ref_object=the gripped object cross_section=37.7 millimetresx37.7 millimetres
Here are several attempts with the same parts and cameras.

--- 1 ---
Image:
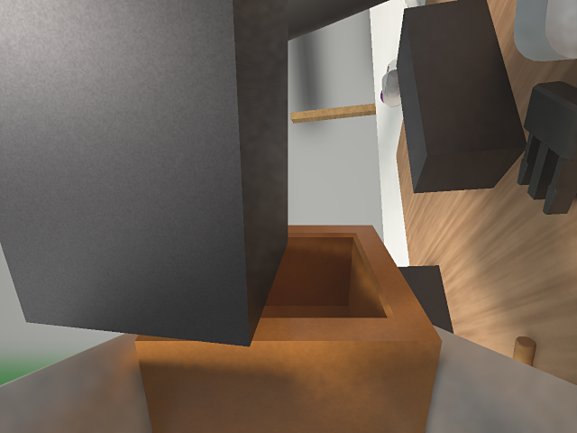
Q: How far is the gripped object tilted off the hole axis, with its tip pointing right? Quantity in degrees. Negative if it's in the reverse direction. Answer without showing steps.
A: 0
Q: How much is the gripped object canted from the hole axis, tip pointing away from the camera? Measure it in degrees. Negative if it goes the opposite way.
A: 0
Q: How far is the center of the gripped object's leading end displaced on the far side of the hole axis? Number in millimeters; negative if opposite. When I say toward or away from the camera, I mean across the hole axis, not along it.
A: -7.5
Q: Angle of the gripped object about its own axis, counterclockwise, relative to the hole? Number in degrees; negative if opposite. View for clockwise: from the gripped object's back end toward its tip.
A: -9
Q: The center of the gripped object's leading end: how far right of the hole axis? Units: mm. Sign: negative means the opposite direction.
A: -23.0
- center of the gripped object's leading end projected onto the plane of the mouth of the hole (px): (186, 291)
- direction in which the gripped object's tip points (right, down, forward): [0.00, 0.94, 0.35]
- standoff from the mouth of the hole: 4.3 mm

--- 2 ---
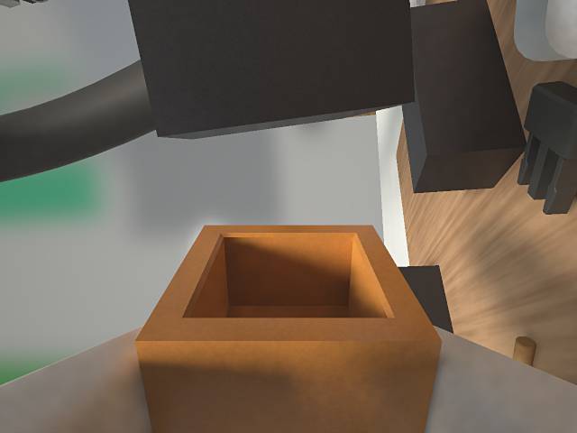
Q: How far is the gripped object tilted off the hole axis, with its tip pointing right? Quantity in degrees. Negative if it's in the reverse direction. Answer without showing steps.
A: 8
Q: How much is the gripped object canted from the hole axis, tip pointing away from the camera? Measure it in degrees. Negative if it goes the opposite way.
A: -8
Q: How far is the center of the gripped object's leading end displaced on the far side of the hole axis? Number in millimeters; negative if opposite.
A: -3.8
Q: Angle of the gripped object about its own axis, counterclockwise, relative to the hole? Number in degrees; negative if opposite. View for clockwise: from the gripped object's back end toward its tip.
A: 9
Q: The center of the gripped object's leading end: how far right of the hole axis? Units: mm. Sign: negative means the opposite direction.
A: -2.3
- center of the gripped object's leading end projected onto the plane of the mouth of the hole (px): (278, 274)
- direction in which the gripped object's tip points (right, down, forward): [0.14, 0.96, 0.23]
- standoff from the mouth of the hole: 33.4 mm

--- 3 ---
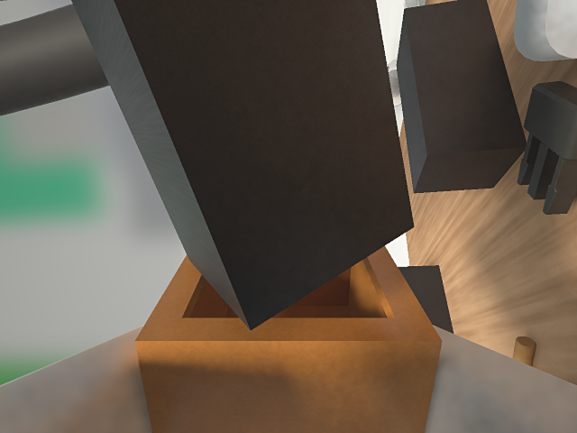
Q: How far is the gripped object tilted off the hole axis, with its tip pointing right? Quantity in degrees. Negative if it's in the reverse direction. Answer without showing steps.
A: 16
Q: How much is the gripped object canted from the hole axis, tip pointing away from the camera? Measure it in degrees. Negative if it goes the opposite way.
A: 1
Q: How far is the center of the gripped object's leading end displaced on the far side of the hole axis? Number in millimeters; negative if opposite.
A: -3.6
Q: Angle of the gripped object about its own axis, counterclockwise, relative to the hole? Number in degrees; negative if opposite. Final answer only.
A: 31
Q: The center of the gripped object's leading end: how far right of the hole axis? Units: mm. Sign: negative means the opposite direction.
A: 0.2
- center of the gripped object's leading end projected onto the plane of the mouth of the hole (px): (289, 273)
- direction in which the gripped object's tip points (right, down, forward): [0.28, 0.89, 0.36]
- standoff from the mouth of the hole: 7.2 mm

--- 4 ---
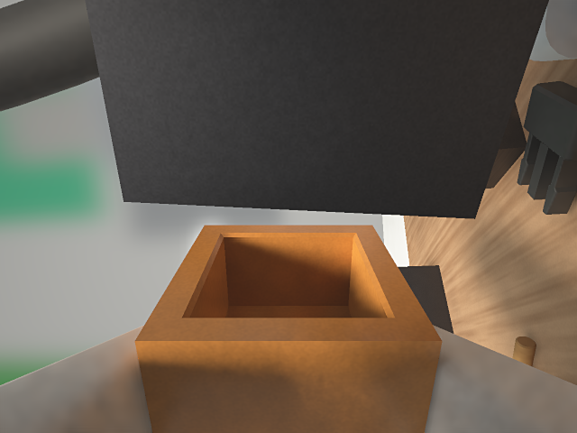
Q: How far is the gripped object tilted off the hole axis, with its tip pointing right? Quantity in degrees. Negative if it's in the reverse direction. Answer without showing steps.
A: -3
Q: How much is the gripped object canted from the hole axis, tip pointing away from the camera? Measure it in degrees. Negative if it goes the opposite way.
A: 7
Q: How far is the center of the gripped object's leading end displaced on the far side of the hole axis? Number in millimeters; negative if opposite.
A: -20.1
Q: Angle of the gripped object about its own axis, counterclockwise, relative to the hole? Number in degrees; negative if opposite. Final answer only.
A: -1
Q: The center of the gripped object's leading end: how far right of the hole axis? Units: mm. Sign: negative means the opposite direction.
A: 1.8
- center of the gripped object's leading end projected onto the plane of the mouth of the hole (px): (296, 318)
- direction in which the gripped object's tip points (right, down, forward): [-0.05, 0.88, 0.46]
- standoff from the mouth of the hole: 30.4 mm

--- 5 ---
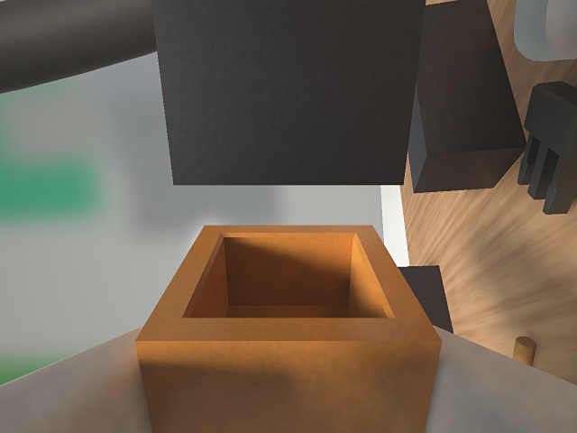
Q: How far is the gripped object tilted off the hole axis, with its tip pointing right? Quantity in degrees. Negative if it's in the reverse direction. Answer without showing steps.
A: 0
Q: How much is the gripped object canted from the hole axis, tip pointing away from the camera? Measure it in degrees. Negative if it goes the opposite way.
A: 0
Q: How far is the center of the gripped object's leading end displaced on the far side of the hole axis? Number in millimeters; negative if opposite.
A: 0.0
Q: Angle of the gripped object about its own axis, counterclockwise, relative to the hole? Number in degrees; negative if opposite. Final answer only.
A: 0
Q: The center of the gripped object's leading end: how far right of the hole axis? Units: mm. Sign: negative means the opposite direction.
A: 0.0
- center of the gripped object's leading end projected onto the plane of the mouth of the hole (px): (288, 266)
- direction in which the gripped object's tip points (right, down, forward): [0.00, 0.94, 0.35]
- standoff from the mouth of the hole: 25.4 mm

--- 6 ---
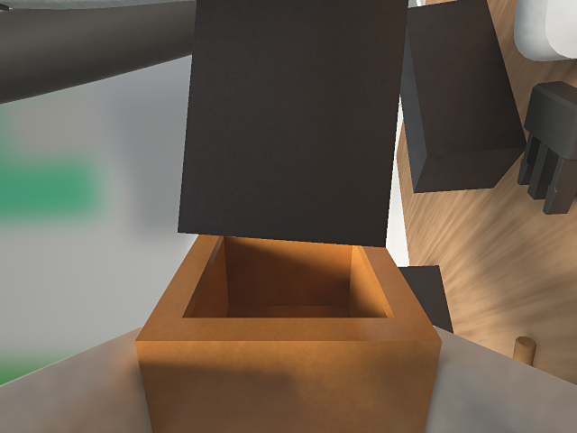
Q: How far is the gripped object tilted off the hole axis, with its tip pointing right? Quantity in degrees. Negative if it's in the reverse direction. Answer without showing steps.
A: -6
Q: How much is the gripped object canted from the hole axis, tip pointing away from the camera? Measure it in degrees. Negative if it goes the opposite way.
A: -20
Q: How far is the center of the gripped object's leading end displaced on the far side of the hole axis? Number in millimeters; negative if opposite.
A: 0.0
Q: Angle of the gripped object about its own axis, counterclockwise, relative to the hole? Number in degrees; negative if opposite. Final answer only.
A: 10
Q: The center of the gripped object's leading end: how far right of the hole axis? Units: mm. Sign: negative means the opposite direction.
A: -3.7
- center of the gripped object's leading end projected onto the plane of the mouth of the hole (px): (273, 266)
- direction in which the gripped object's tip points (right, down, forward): [-0.09, 1.00, 0.02]
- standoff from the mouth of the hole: 8.9 mm
